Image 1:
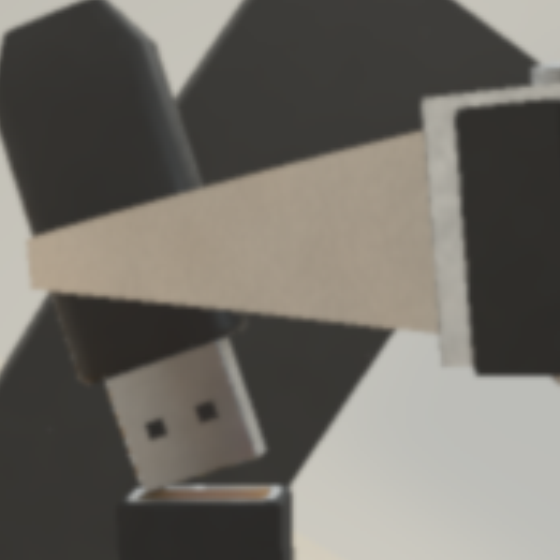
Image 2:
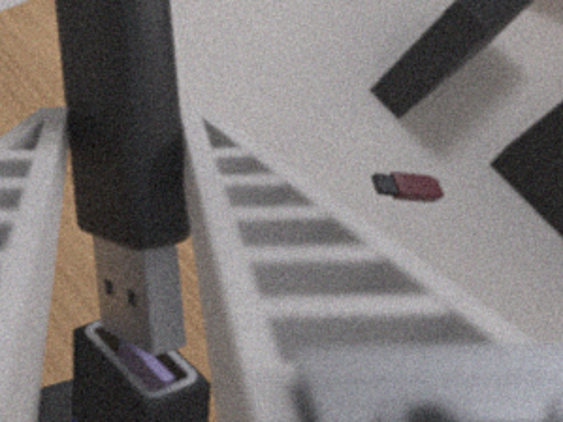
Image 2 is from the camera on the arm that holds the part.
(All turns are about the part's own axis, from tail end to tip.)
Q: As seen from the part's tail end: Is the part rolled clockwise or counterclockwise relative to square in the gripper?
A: Counterclockwise

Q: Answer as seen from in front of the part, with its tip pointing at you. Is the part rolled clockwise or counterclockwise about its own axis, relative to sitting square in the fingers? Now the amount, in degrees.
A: 29 degrees clockwise

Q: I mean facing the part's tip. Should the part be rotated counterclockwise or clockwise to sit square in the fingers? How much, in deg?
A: 29 degrees counterclockwise

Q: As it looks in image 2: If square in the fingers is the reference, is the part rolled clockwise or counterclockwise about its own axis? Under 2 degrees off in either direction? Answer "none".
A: Counterclockwise
